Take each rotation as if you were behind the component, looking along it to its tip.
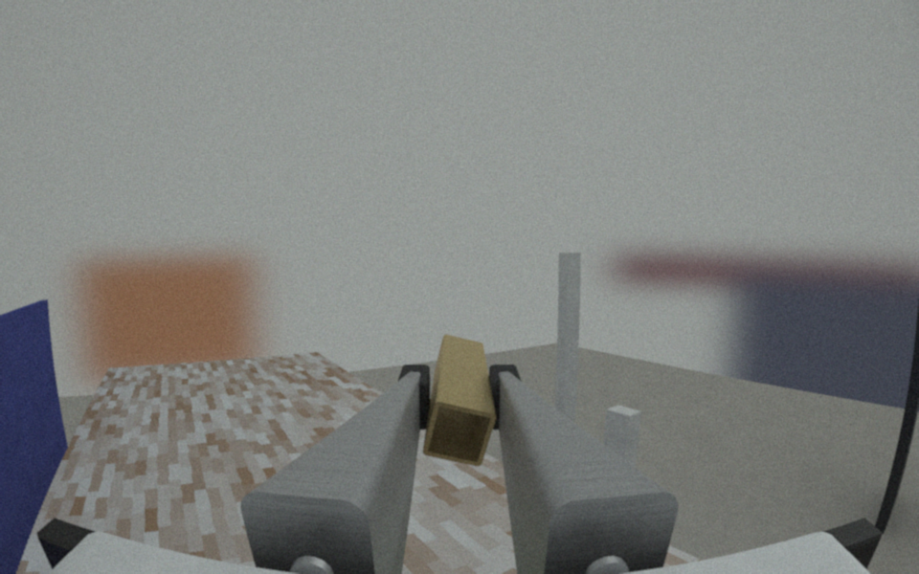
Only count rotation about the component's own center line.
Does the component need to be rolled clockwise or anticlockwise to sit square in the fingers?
anticlockwise
